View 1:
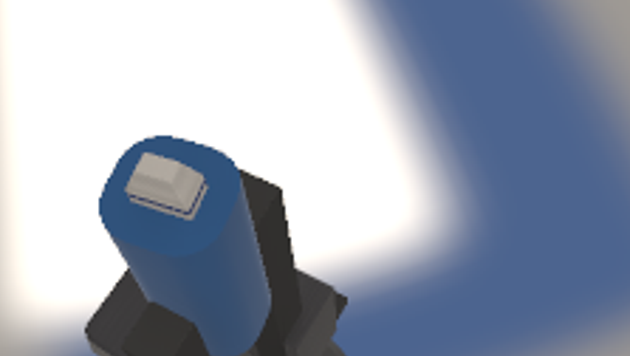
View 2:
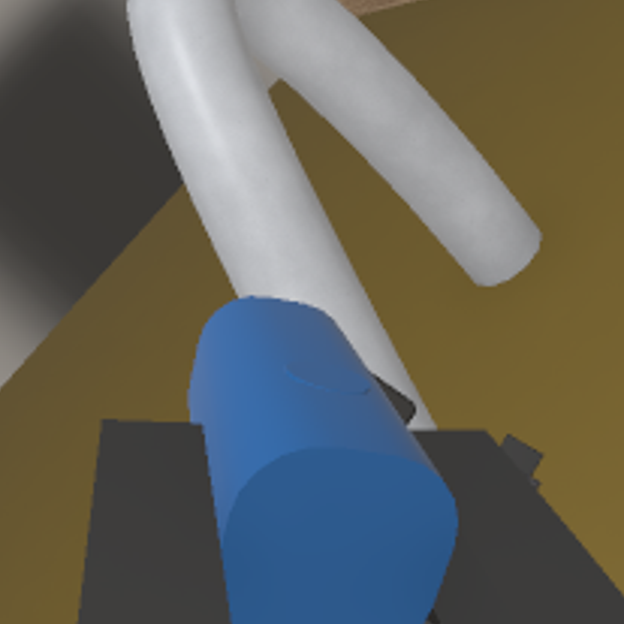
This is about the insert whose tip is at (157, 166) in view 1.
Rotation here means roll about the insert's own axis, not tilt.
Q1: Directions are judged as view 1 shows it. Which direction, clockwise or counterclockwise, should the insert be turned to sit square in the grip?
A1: Clockwise

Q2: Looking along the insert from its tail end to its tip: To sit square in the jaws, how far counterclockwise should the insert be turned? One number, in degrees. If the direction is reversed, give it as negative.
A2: 8
